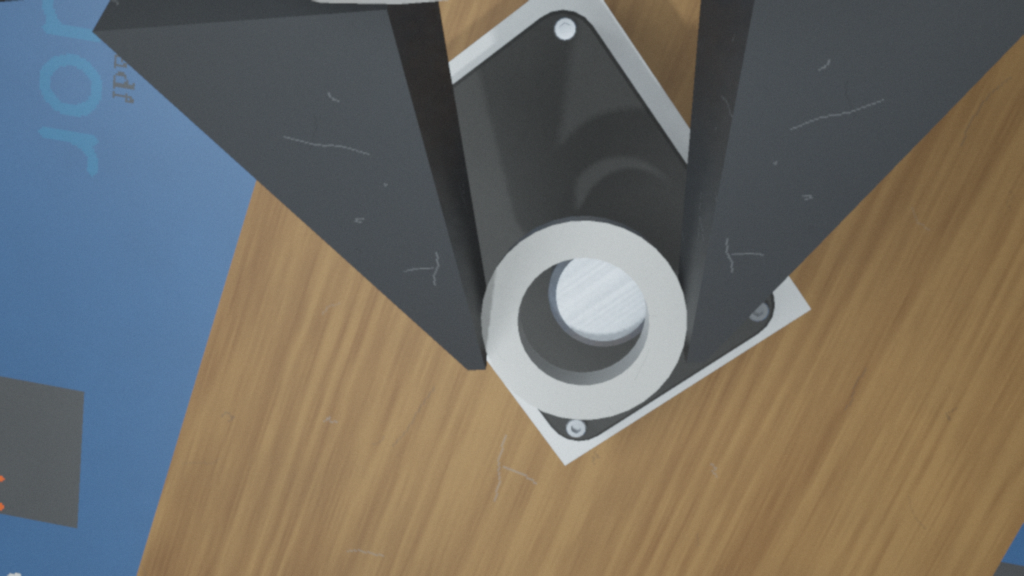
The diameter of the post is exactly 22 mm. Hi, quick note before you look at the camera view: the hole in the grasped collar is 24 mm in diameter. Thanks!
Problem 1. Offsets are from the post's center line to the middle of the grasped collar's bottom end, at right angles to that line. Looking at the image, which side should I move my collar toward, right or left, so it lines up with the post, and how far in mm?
Right, 4.2 mm
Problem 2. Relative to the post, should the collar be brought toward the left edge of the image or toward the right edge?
It should be brought toward the right edge.
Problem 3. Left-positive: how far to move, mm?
-4.2 mm
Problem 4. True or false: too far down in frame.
True
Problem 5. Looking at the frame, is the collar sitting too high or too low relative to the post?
Too low
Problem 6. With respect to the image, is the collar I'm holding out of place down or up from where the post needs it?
down
